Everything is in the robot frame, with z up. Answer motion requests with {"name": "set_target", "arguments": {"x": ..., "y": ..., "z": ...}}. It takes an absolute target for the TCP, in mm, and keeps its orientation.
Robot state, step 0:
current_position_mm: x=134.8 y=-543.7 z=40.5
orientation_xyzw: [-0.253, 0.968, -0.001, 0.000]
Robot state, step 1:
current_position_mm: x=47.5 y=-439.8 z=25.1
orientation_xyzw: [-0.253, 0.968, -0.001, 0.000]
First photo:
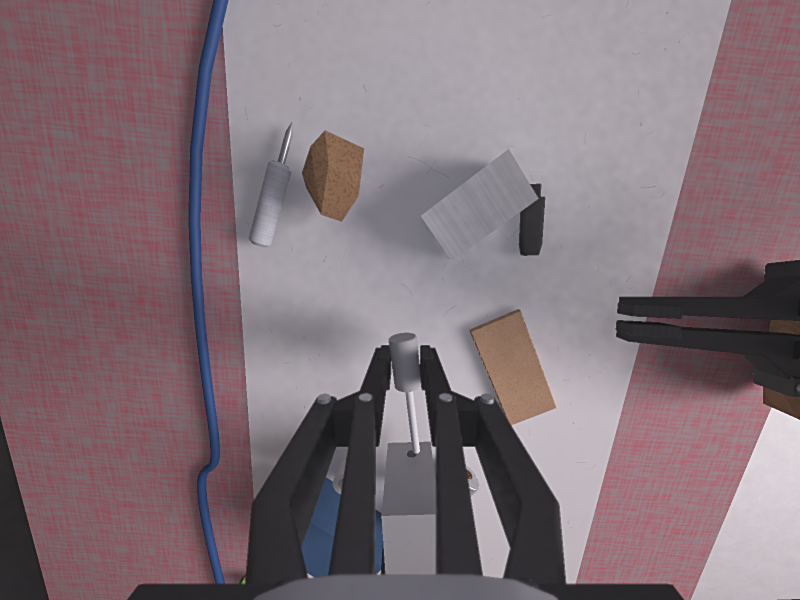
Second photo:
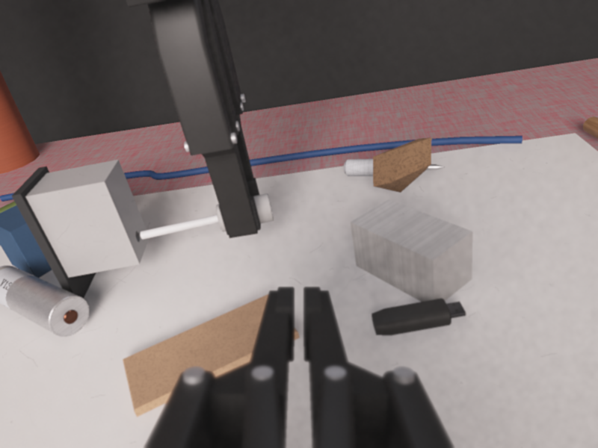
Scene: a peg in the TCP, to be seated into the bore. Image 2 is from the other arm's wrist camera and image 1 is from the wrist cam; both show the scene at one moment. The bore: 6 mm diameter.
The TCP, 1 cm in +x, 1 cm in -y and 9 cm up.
{"name": "set_target", "arguments": {"x": 57.5, "y": -449.8, "z": 115.1}}
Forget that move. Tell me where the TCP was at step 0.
x=134.8 y=-543.7 z=40.5
